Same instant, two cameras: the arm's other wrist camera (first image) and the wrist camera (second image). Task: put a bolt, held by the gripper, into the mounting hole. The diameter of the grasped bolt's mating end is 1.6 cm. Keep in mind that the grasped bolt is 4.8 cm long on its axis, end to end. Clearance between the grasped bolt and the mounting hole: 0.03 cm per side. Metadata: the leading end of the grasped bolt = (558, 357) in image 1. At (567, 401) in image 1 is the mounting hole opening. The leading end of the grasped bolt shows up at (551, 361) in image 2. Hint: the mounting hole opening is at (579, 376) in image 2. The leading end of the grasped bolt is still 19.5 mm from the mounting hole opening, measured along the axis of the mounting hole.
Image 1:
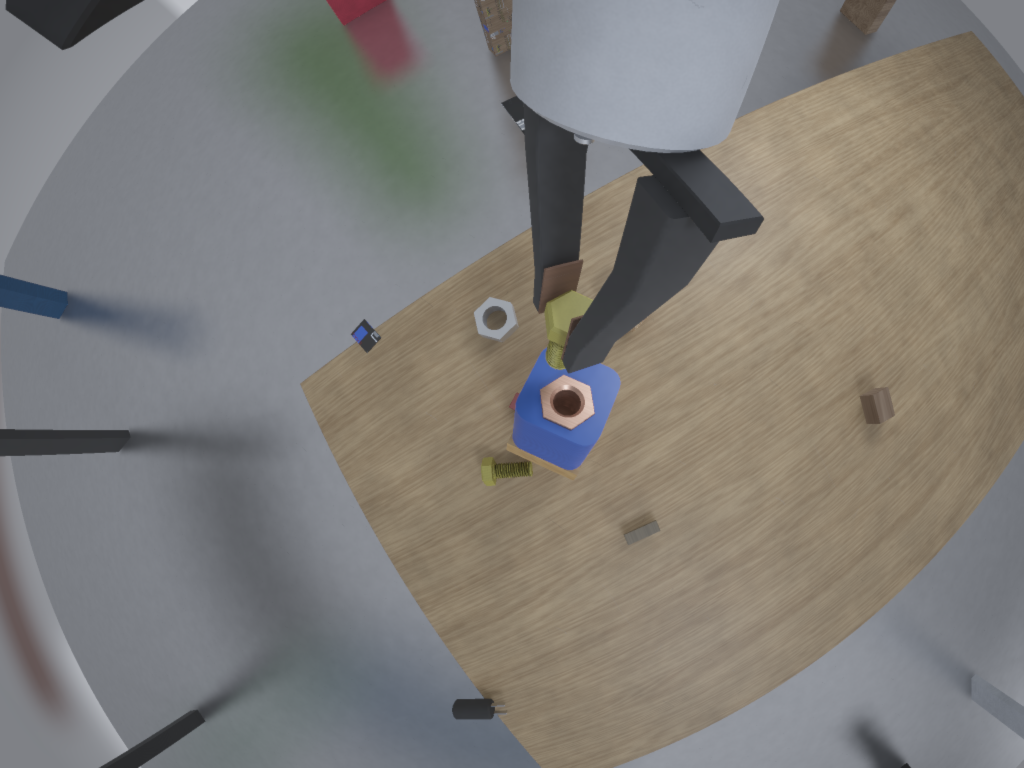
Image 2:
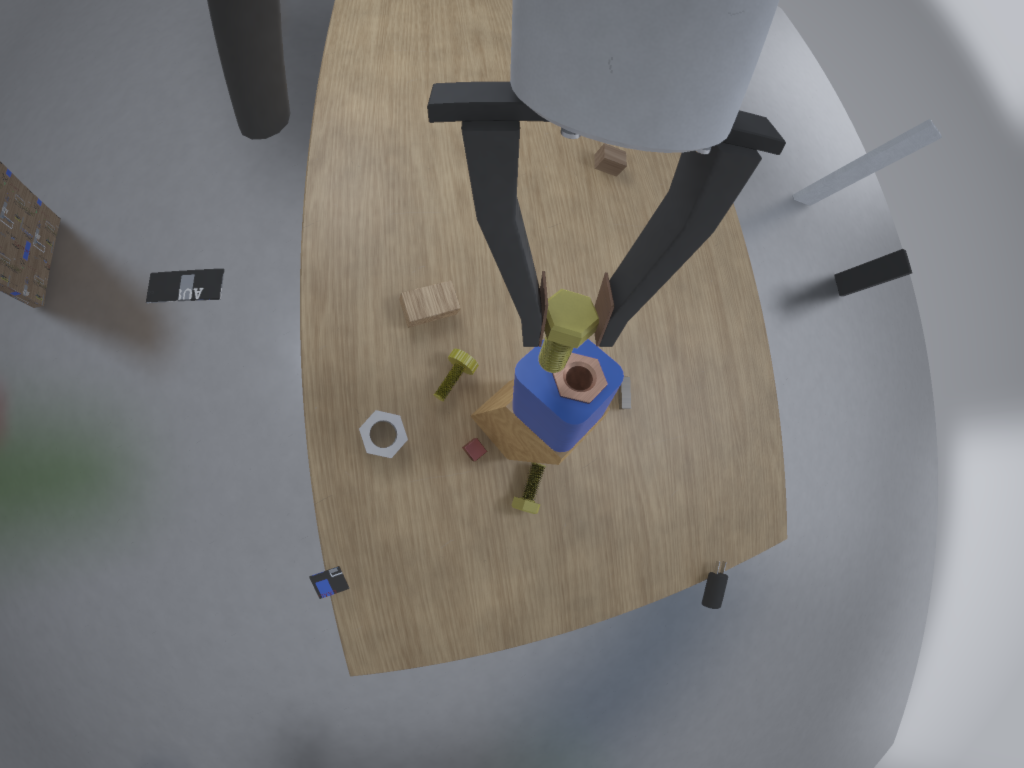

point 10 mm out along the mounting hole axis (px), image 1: (570, 393)
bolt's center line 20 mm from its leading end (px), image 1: (565, 341)
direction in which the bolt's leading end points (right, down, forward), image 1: [-0.06, 0.37, 0.93]
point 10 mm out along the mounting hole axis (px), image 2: (582, 368)
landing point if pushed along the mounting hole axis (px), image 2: (548, 376)
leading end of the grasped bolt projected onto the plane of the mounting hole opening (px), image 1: (554, 373)
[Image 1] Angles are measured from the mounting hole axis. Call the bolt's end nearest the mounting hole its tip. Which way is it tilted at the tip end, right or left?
left
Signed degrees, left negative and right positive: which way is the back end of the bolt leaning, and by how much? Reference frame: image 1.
+3.4°
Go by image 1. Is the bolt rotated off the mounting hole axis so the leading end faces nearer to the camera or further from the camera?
further
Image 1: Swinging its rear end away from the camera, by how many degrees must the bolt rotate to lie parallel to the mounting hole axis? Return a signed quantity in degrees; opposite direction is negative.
+3.7
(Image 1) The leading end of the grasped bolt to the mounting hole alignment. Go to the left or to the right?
right
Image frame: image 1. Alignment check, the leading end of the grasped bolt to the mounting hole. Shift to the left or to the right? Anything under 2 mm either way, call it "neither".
right
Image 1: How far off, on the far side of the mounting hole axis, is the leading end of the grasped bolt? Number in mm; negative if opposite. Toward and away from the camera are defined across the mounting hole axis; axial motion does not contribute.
+15
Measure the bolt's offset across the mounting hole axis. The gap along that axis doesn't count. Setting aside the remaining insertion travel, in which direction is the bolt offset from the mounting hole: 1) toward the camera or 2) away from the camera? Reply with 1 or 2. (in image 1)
2
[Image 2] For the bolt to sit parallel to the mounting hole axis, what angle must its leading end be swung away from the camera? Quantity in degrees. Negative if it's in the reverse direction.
+2.0
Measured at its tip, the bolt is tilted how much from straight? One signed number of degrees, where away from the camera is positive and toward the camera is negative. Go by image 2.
-2.0°
